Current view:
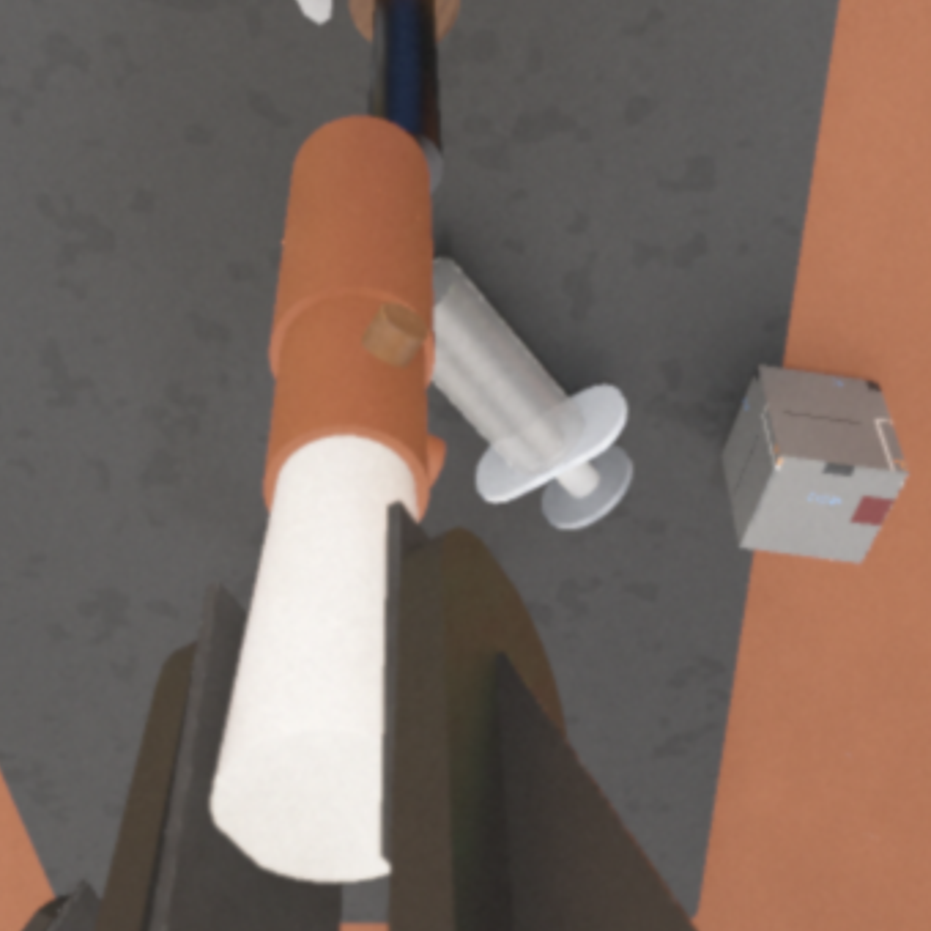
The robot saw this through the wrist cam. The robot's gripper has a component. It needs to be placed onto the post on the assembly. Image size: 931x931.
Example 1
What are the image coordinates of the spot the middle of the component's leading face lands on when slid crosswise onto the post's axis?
(403, 175)
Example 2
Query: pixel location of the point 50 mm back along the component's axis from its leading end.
(341, 598)
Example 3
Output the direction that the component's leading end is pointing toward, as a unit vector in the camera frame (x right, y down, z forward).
[0.00, -0.66, 0.75]
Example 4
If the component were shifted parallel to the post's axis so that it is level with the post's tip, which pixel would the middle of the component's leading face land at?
(361, 173)
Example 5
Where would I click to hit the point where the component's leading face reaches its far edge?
(360, 242)
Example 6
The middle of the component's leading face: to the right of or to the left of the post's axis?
Left
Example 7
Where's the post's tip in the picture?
(403, 168)
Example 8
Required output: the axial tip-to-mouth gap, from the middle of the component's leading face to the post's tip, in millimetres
1.3 mm
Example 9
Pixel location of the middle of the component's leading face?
(361, 180)
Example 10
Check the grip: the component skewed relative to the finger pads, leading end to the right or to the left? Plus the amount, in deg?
0°
